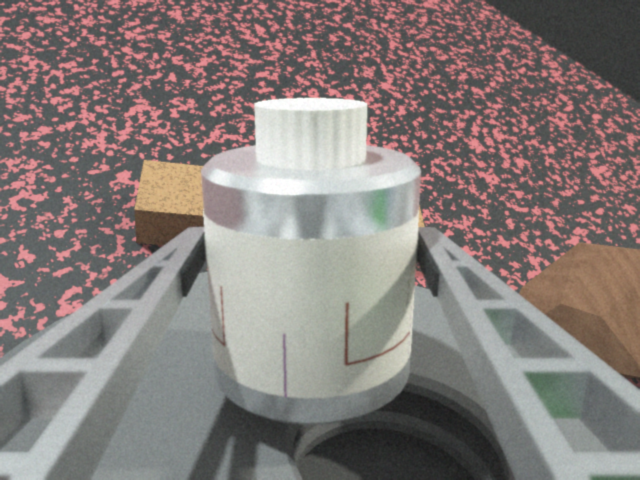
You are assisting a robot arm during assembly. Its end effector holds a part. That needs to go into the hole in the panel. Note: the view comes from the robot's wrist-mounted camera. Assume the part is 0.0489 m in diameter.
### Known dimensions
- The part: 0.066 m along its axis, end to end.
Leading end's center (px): [312, 369]
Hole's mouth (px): [400, 442]
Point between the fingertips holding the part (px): [311, 237]
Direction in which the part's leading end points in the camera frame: [0.00, 0.95, 0.32]
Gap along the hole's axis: 6.5 mm
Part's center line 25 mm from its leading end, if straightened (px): [320, 284]
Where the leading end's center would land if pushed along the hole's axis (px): [310, 389]
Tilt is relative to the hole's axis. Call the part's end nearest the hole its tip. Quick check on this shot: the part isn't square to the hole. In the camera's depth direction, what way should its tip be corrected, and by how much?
Away from the camera, 5.3°
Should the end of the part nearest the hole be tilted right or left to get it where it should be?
left
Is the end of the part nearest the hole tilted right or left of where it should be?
right
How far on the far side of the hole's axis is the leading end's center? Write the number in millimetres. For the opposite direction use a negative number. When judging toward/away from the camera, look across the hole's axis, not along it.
+13.2
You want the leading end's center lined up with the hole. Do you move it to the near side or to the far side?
Near side
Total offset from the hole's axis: 27.3 mm
